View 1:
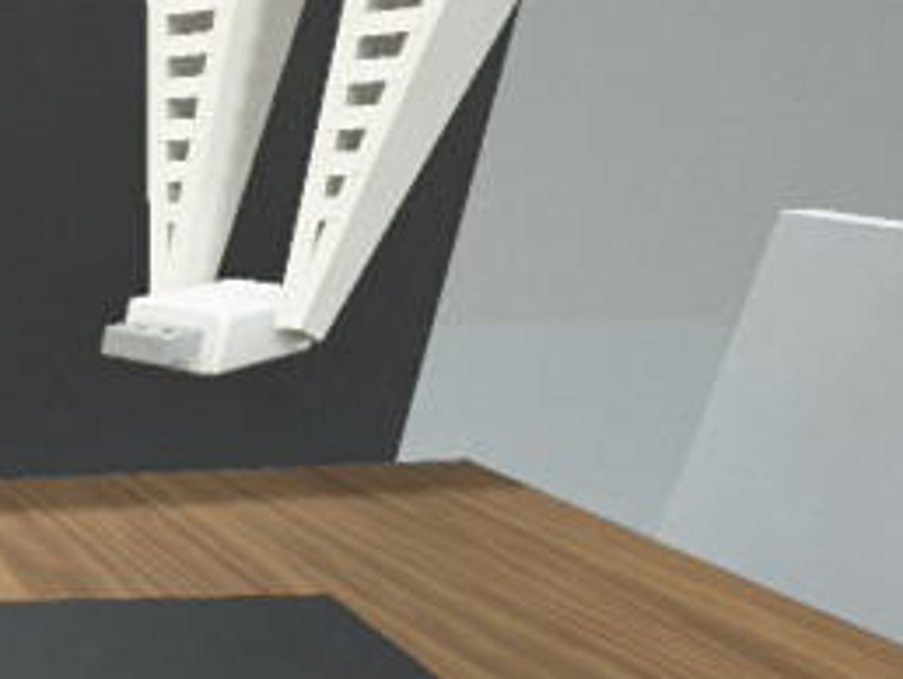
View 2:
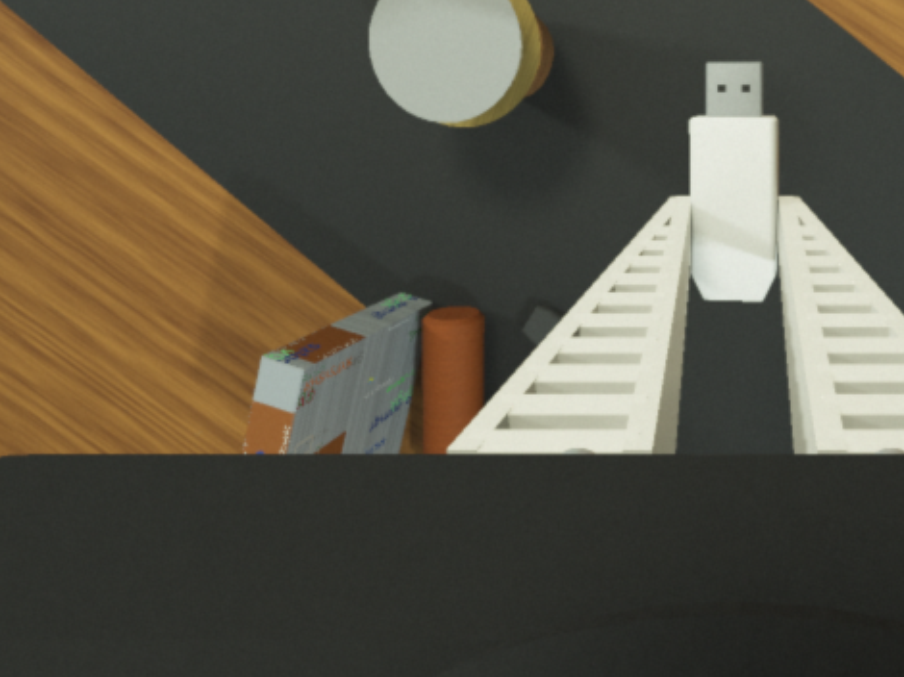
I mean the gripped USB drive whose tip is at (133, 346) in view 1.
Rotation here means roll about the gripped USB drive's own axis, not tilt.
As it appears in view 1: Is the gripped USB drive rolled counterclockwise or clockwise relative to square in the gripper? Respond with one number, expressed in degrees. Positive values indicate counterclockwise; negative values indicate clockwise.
-6
